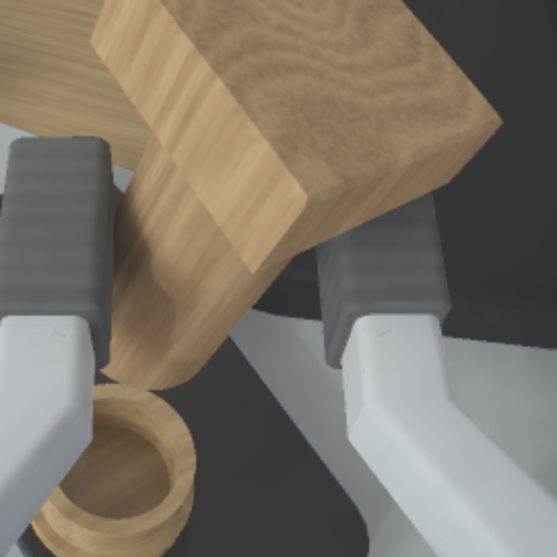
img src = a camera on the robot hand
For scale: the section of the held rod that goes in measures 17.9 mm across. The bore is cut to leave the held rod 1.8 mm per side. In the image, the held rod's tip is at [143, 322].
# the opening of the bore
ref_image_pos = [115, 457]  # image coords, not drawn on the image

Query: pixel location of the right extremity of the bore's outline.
[179, 470]
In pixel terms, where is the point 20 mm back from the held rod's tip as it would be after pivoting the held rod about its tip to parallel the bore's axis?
[163, 232]
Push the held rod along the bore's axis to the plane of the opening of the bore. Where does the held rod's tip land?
[115, 449]
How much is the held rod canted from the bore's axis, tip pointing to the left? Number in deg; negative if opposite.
11
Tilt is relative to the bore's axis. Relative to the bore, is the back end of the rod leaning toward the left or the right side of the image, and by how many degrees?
Toward the right side, 11 degrees
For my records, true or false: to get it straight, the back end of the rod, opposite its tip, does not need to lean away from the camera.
True
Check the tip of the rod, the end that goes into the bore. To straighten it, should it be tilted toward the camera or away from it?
Away from it
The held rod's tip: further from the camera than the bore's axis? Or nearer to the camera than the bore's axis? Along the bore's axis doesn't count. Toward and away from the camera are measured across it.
further
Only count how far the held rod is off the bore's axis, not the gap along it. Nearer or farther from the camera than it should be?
farther
